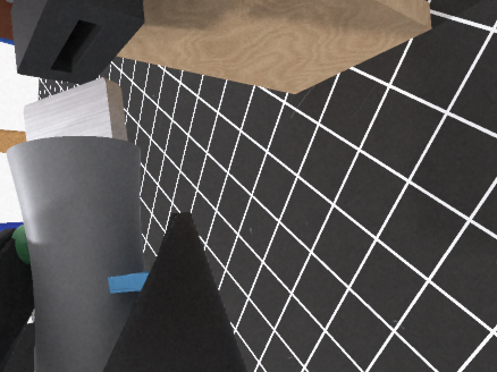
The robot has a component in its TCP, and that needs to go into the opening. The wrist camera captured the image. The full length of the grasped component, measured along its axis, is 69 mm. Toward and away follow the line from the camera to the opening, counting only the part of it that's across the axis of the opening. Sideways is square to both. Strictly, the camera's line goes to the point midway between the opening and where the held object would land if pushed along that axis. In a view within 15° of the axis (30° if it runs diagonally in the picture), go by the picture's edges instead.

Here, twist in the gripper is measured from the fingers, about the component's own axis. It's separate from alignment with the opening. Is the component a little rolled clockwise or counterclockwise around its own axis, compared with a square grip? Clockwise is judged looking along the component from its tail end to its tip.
counterclockwise
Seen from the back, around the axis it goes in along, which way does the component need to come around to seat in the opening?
Counterclockwise
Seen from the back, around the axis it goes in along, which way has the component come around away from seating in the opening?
Clockwise
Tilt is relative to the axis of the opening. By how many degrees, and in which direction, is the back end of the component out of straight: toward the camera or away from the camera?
2°, toward the camera
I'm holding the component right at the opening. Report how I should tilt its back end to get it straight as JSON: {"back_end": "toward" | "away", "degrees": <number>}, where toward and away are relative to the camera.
{"back_end": "away", "degrees": 2}
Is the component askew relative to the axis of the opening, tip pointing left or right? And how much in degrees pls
1° left
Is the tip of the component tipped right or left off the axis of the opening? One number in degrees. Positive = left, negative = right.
1
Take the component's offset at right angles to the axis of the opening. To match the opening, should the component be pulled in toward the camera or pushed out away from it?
Pulled in
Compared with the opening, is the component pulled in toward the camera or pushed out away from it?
Pushed out
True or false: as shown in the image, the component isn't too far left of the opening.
False
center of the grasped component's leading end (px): [70, 94]
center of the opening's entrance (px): [74, 49]
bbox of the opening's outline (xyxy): [50, 19, 104, 73]
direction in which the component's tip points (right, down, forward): [-0.12, -0.99, 0.01]
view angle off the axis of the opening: 65°
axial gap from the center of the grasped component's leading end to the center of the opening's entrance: 7 mm
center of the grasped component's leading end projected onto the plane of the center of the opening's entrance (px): [65, 53]
